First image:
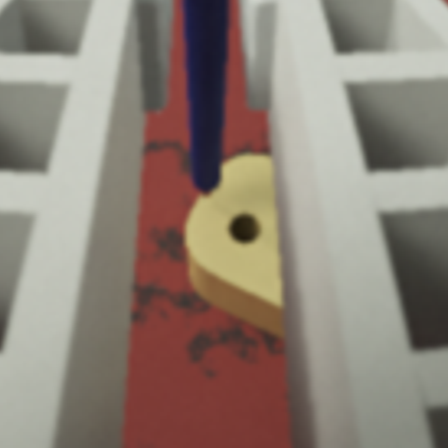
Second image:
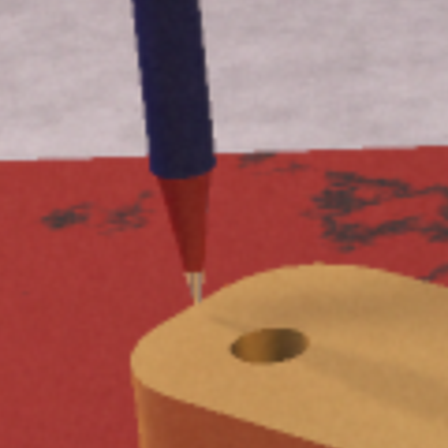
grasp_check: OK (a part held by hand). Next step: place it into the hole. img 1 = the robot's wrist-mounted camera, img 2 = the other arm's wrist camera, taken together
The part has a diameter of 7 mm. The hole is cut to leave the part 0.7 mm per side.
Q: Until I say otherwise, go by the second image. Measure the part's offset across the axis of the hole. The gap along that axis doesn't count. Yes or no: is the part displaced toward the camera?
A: No
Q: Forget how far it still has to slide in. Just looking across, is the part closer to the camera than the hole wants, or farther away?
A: farther away
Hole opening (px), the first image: (244, 228)
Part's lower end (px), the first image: (206, 198)
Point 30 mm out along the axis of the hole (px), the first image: (251, 192)
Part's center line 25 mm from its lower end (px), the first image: (206, 165)
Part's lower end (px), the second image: (197, 302)
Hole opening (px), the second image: (269, 345)
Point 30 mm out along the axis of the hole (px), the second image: (243, 74)
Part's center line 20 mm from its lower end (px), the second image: (179, 128)
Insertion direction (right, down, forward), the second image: [0.08, 0.95, 0.29]
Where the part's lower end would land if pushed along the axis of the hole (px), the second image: (198, 313)
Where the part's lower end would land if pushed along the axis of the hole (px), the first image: (206, 200)
